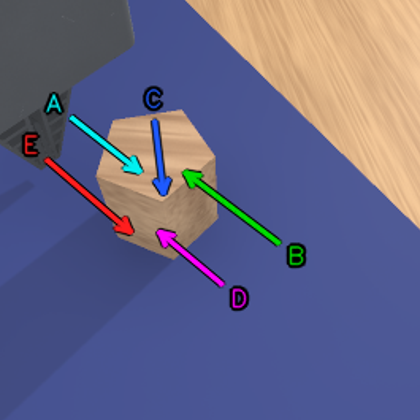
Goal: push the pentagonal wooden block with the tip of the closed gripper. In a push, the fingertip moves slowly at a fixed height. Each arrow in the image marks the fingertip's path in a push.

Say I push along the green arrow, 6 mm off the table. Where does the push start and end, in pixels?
From (278, 242) to (186, 173)

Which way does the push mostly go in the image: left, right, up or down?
left

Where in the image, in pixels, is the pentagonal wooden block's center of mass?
(160, 185)

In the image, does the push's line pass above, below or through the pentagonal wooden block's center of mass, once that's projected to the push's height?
Above it

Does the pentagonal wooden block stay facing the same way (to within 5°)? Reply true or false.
false
